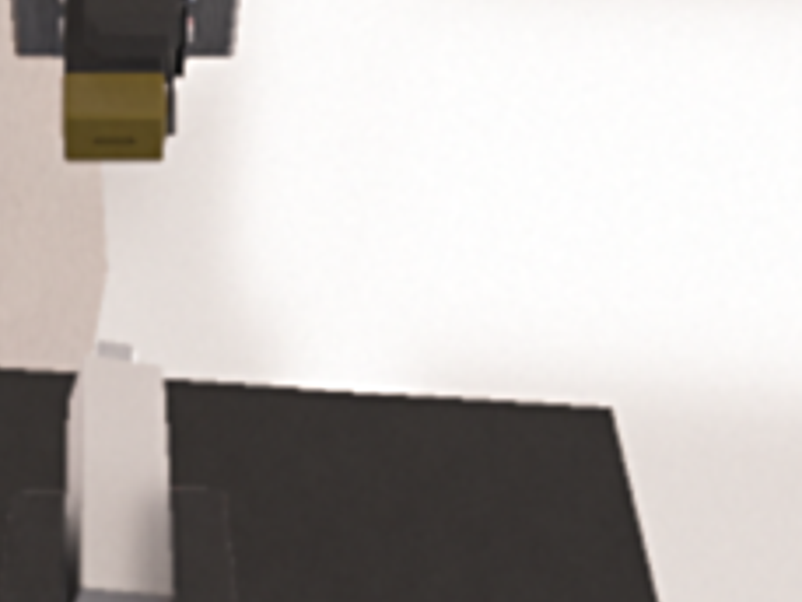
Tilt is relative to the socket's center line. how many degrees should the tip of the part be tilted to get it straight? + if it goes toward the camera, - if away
+12°

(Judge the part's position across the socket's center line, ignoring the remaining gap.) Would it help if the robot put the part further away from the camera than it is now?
No

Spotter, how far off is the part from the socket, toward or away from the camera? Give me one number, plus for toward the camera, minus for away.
-4.6 mm
